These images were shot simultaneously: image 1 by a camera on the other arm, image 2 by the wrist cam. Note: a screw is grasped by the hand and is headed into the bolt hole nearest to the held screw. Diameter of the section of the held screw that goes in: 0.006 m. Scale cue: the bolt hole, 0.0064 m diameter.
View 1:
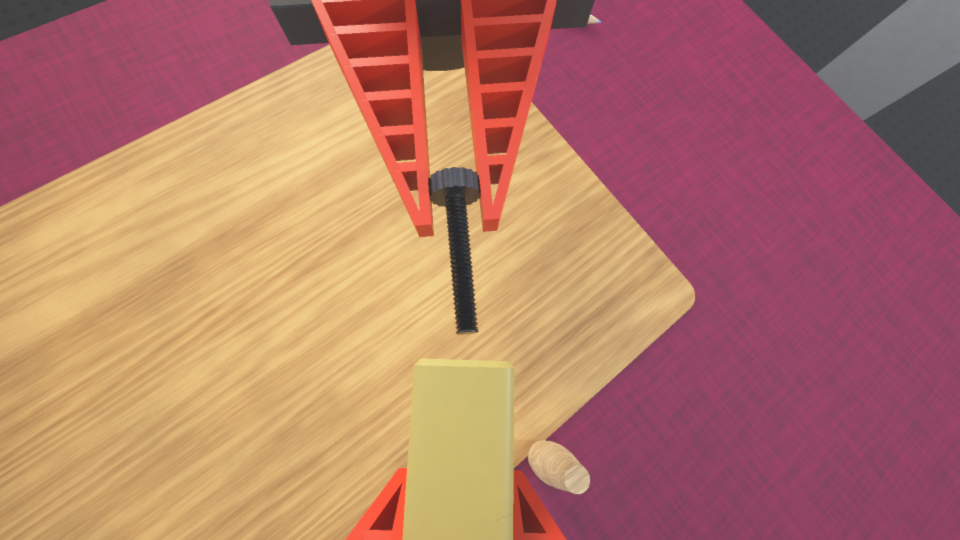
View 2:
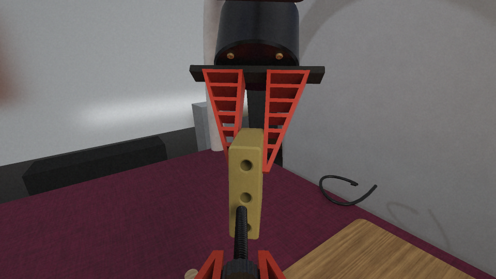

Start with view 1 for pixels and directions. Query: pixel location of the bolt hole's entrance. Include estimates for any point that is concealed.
(461, 360)
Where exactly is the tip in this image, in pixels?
(467, 333)
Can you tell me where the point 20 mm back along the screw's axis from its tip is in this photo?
(460, 257)
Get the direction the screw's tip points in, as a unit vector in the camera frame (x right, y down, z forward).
[0.10, 0.96, -0.28]
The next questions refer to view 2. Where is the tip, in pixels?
(241, 209)
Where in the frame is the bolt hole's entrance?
(245, 198)
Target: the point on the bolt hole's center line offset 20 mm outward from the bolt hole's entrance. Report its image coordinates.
(240, 221)
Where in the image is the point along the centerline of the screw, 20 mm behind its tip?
(241, 238)
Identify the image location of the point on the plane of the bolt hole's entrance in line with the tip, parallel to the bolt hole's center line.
(243, 202)
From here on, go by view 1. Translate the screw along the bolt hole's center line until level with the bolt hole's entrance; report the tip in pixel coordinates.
(466, 360)
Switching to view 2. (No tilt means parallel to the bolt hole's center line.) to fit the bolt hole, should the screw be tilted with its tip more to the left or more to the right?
right
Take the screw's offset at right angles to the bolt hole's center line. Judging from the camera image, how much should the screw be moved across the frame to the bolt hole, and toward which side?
0.7 mm toward the right
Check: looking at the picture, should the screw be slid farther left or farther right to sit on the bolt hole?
Farther right
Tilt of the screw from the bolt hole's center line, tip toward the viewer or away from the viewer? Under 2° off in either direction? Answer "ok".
ok
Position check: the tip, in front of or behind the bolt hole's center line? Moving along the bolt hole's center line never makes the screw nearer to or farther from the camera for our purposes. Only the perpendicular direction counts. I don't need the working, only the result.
behind
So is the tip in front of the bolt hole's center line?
no
